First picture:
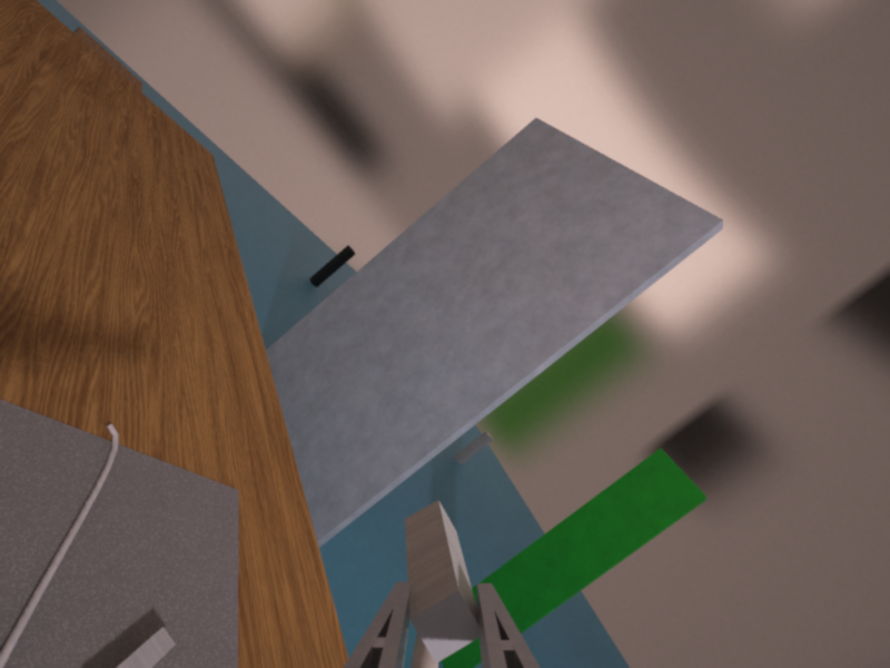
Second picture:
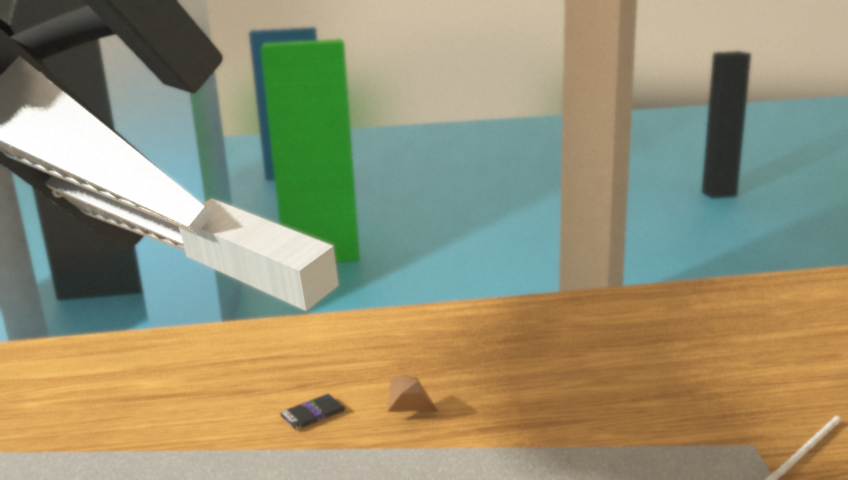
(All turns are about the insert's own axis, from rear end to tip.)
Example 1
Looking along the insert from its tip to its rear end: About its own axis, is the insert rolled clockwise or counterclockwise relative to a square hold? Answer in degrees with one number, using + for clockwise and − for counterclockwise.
29
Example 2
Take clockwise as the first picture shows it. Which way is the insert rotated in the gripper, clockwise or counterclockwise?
counterclockwise
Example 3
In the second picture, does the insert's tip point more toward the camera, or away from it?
toward
